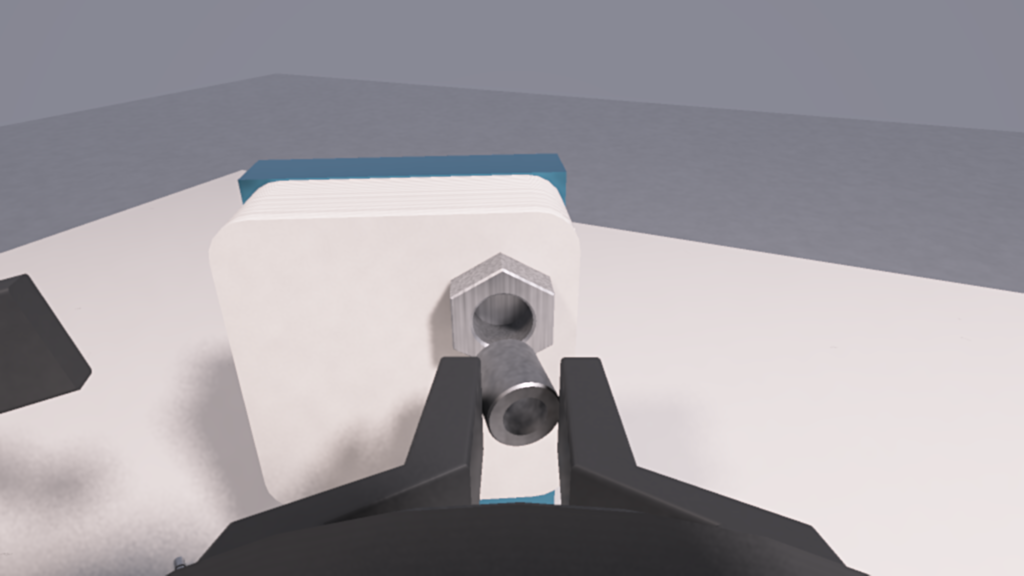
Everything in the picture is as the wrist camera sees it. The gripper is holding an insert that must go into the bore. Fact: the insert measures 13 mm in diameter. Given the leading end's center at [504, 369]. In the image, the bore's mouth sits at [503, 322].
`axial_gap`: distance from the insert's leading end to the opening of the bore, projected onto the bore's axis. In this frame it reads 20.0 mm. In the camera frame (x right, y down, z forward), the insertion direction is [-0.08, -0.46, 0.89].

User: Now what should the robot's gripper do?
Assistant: Swing the insert's back end 11° left, pivoting on its leading end. Shift the insert 0.7 mm right and 1.9 mm away from the camera. Then guide it straight in.

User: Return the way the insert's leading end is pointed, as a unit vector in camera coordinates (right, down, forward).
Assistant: [-0.26, -0.44, 0.86]

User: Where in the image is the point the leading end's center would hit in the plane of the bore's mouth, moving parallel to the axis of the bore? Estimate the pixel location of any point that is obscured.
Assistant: [498, 315]

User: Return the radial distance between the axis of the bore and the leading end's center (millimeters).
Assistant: 2.1
